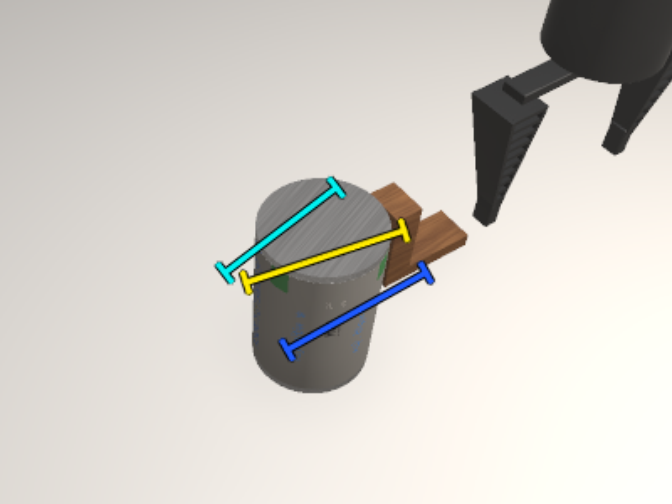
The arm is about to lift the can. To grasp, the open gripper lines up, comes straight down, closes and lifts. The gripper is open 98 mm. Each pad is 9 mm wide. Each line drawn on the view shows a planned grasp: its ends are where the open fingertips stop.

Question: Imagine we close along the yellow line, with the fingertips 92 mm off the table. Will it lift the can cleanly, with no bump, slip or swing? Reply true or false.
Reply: true
